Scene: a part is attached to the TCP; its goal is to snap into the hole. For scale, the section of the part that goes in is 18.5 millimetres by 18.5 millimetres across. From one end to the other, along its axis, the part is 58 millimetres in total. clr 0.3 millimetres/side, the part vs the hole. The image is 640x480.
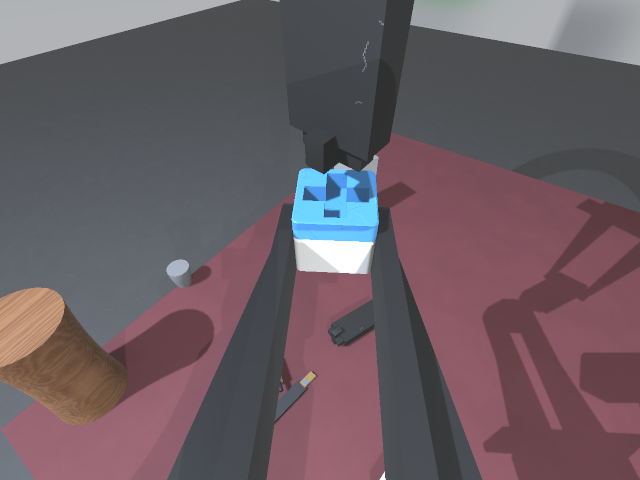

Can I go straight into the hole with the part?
No. Twist the part 36° counterclockwise, as seen from its back end. Then push it straight in.
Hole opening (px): (336, 194)
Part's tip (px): (337, 153)
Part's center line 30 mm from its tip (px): (342, 24)
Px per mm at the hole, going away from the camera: 2.3
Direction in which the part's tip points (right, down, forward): [0.00, 0.64, 0.77]
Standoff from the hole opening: 14 mm
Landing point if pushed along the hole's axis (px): (335, 194)
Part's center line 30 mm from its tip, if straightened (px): (341, 24)
